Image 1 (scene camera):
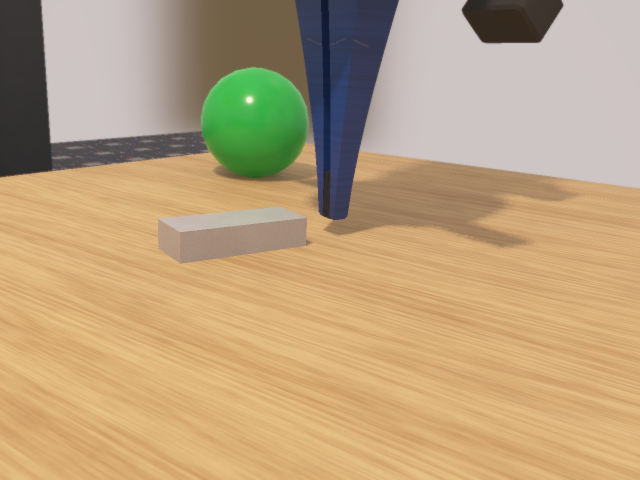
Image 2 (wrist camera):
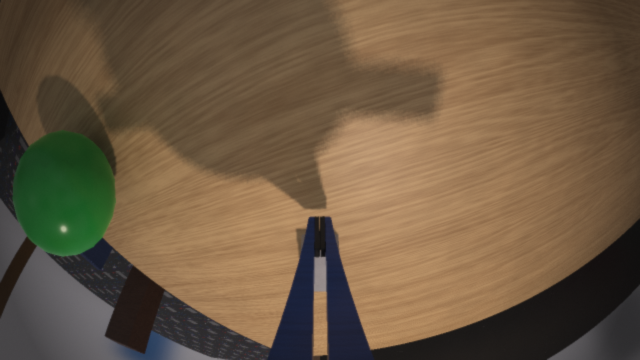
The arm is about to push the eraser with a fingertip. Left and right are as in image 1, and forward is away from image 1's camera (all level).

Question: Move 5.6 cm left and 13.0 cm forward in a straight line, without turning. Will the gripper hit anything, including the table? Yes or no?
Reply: Yes
